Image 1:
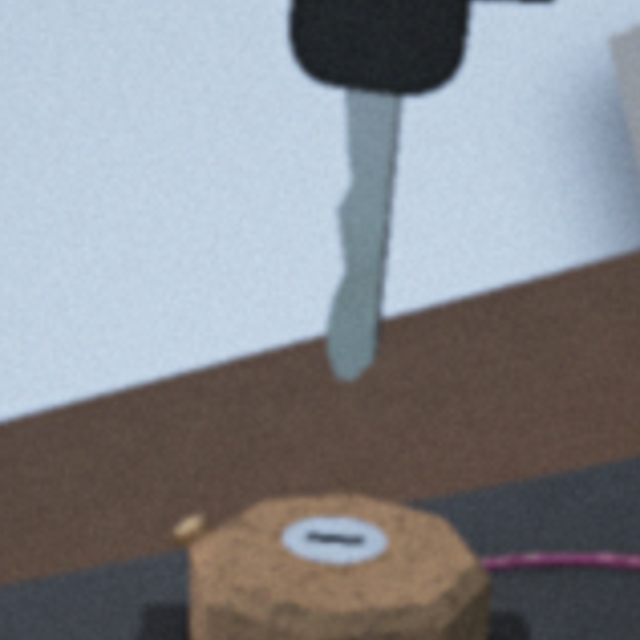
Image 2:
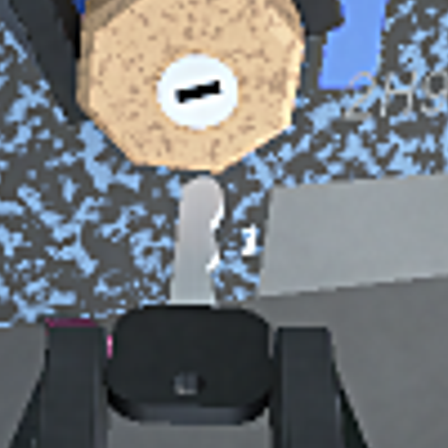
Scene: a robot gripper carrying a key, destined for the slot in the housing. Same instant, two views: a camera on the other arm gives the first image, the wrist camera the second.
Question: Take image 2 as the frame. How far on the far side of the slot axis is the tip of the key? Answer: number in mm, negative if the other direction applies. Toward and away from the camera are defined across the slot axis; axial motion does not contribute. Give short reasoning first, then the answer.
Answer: Image 2: tip at (206, 182), slot at (198, 92)
Image 1: tip at (347, 376), slot at (334, 539)
Let g be the gap along the axis, d the offset away from image 2's camera, and s the offset to the right in image 2
s ≈ 1.2 mm
In image 2 it looks 13.3 mm out along the axis: 0.48 g + 0.88 d - 0.01 s = 13.3
In image 1 it looks 19.7 mm out along the axis: 0.9 g + 0.4 d + 0.16 s = 19.7
Solving: g = 19.7 mm, d = 4.4 mm
Answer: +4.4
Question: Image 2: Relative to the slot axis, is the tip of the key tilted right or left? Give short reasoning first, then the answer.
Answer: Tip at (206, 182)
50 mm back along its center line: (187, 401)
If it were straight, that would be at (208, 411)
The difference has a component of 20.7 px left
At about 8.54 px/mm, that's 20.7 / 8.54 = 2.4 mm
Its tail end leans asin(2.4 / 50) = 3° that way, so its tip points right
Answer: right
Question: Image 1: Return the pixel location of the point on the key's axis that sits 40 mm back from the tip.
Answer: (377, 21)
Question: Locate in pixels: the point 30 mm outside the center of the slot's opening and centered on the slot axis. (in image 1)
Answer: (346, 301)
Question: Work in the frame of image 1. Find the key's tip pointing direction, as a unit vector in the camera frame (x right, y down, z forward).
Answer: [-0.08, 0.90, 0.44]
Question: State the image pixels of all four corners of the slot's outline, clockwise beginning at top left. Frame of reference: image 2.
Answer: (174, 91), (218, 80), (222, 92), (178, 103)
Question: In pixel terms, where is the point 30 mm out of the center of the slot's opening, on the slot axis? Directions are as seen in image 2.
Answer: (198, 194)
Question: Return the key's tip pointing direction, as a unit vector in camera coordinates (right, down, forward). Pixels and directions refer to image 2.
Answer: [0.03, -0.57, 0.82]
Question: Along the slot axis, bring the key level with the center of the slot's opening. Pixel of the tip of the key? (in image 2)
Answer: (205, 116)
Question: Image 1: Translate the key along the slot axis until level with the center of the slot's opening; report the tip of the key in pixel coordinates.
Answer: (340, 524)
